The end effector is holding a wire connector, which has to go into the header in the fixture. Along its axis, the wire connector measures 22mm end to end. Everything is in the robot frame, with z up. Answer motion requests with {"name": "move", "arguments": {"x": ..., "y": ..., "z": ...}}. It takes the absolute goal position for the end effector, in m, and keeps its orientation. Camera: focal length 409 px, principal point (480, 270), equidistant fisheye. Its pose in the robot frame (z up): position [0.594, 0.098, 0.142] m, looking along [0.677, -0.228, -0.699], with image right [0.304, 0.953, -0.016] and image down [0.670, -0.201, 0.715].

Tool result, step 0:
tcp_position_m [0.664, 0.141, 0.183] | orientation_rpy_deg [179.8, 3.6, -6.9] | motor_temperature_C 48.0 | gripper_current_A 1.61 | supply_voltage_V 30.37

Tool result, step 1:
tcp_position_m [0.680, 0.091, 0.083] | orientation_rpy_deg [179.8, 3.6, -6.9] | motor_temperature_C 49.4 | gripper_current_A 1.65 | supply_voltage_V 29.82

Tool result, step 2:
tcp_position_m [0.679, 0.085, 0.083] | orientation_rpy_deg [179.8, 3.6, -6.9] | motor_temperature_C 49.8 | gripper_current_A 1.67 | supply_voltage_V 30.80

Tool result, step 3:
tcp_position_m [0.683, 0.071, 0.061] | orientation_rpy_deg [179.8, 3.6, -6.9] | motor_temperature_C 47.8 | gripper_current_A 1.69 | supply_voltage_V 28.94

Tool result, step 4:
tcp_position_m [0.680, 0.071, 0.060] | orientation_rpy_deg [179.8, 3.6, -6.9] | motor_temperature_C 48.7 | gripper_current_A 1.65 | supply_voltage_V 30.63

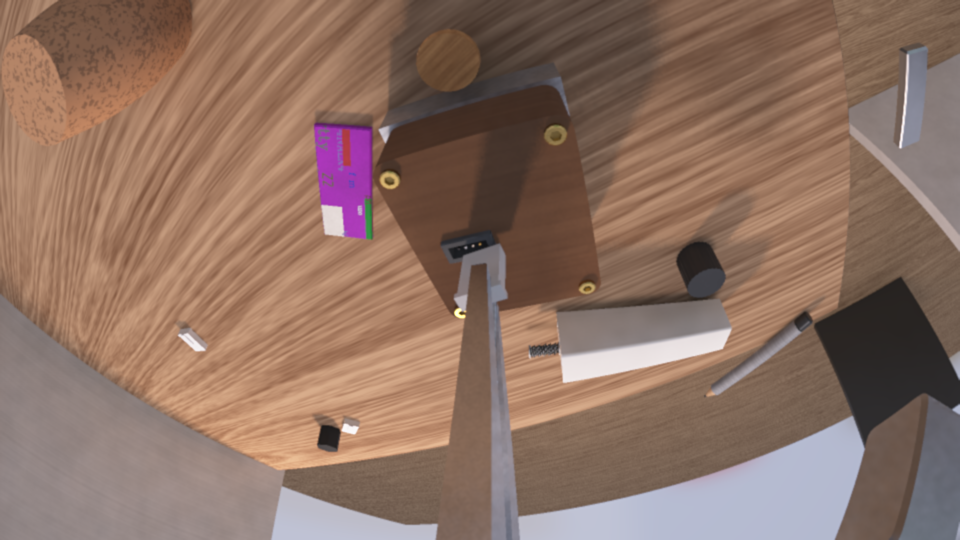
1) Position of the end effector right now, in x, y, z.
[0.680, 0.071, 0.060]
